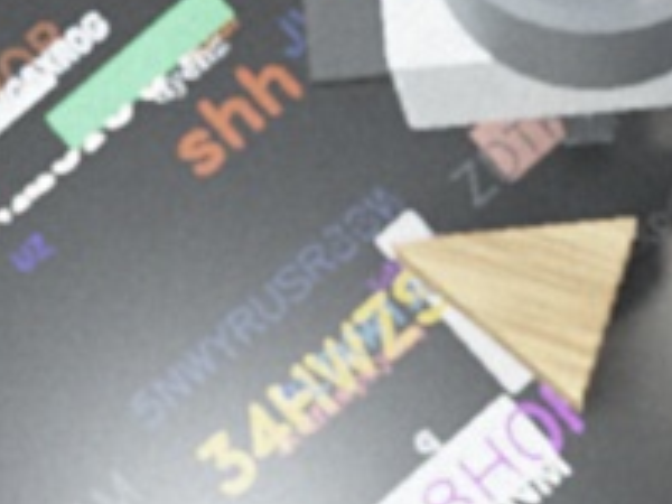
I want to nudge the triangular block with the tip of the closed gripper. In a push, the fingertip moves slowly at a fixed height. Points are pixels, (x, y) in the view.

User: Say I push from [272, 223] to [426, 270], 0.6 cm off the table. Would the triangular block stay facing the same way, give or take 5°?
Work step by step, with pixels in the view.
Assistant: In the view, it goes mostly right.
The center of mass is at [535, 296]. Projected to the push's height, it's at [535, 302].
The push's line passes through the center of mass.
Pushing right, through the center of mass, slides it with almost no turn.
Answer: Yes.
